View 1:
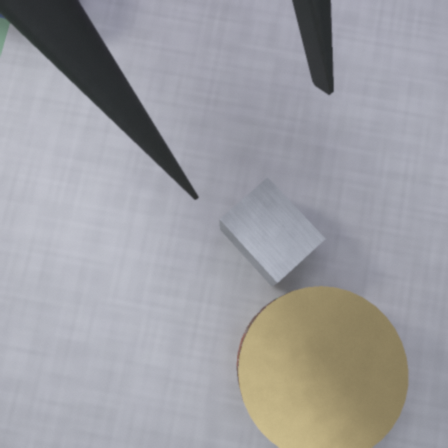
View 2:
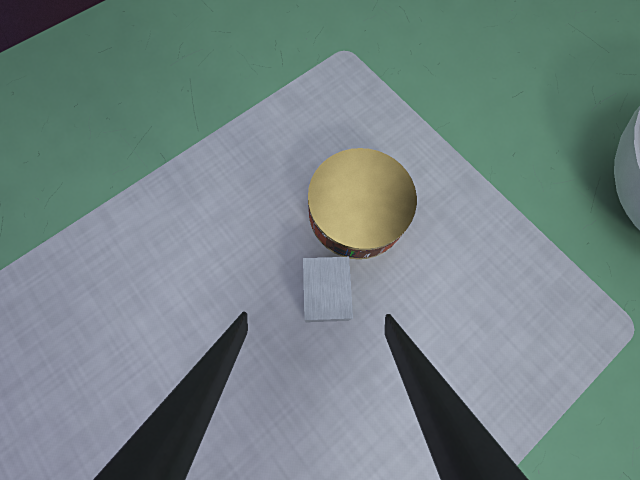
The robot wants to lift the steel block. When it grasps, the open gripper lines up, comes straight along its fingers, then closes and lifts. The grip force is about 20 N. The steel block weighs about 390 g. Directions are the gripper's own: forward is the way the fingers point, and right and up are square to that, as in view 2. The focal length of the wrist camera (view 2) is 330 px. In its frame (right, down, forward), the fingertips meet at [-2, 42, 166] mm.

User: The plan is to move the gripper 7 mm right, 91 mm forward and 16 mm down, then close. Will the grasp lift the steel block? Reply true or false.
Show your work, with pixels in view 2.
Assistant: Open fingertips: [281, 285] and [369, 287]
Their height above the table: 13 mm
Way in: clear.
The fingers overlap it by 26 mm from their tips.
Width at the pads: 34 mm
Once gripped, the pads press on it head-on.
Weight: about 390 g
Center of mass: [326, 290]
The pads can hold that.
Answer: true

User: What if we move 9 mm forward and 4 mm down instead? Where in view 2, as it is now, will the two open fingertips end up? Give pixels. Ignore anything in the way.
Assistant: [251, 320] and [380, 322]

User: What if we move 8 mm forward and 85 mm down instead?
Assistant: [255, 447] and [373, 449]

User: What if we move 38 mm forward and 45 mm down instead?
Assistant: [262, 357] and [368, 358]

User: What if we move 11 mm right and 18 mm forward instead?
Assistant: [274, 306] and [398, 308]
